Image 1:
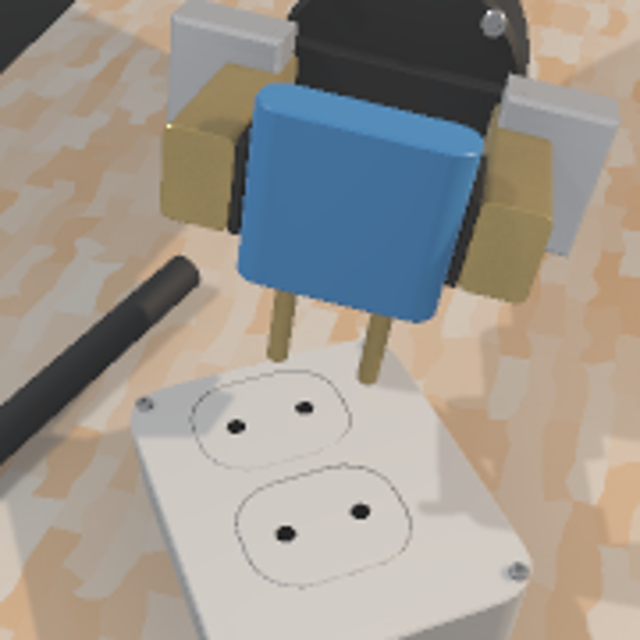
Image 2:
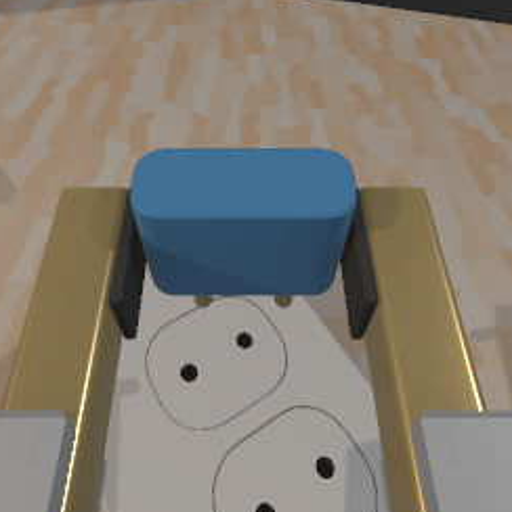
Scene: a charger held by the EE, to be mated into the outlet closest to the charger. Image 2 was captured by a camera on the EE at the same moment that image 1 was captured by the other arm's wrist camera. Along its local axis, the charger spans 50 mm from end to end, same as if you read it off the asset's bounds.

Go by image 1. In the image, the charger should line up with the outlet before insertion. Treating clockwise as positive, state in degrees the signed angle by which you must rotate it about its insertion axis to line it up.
-33°
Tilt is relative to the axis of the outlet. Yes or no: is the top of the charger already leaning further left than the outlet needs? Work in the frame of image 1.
no
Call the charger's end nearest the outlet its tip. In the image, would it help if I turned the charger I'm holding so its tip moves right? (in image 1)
Yes
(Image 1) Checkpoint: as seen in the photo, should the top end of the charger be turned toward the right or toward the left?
left
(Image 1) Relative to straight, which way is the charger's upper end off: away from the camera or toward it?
Its upper end is off away from the camera.
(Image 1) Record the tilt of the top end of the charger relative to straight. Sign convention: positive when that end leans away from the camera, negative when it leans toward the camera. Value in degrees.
7°
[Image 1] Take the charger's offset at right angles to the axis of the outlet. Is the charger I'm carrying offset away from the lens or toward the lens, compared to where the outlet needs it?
It's offset away from the lens.
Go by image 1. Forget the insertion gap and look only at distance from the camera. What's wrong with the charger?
Too far from the camera.
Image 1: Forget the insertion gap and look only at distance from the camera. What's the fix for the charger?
Move it toward the camera.
